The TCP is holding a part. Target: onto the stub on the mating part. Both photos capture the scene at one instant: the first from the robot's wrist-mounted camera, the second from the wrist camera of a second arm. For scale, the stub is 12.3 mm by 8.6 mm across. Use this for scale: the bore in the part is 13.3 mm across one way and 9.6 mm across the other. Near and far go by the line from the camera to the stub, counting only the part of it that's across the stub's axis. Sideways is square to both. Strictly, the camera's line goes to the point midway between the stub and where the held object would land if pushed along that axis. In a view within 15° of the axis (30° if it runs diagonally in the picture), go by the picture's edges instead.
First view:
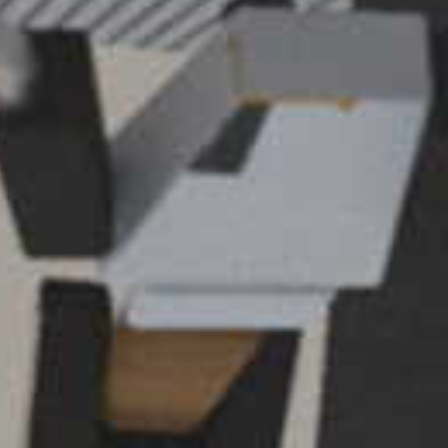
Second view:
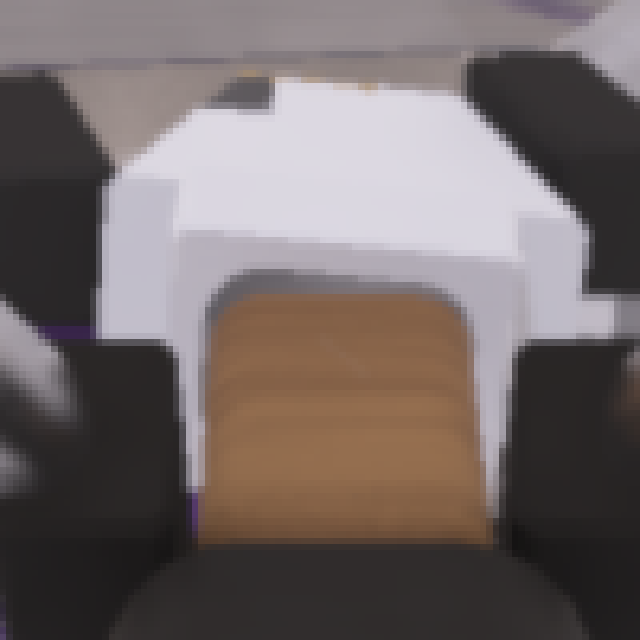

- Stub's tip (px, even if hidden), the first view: (208, 286)
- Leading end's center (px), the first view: (215, 256)
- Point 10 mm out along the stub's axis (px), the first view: (229, 249)
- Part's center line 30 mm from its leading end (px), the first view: (298, 115)
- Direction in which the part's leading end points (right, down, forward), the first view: [-0.22, 0.17, 0.96]
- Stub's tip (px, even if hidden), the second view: (339, 372)
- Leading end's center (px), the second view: (335, 374)
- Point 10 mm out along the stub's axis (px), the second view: (337, 302)
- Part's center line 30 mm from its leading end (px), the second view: (343, 191)
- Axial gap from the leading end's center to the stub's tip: 0.40 cm
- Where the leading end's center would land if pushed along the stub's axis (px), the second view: (336, 403)
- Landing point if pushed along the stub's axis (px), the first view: (207, 271)
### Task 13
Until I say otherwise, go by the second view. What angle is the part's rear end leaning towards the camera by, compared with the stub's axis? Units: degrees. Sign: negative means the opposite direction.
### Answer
-1
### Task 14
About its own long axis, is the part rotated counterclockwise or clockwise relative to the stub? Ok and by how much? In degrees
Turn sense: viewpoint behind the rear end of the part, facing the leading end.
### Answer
Counterclockwise, 5°
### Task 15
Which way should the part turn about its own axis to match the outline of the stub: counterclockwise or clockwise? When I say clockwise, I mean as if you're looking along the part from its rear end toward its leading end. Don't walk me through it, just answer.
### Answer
Clockwise
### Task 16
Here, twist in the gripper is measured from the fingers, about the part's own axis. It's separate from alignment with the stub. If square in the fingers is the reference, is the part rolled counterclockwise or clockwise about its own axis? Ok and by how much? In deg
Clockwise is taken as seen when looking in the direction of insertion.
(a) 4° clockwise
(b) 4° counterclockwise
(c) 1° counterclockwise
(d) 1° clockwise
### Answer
b
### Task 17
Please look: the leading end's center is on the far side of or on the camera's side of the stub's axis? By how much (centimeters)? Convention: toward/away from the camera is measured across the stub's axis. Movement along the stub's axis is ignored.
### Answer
Far side, 0.15 cm
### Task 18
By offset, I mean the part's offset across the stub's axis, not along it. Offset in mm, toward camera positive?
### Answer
-1.5 mm
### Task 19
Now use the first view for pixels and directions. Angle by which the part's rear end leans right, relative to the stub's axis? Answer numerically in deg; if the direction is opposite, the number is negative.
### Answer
1
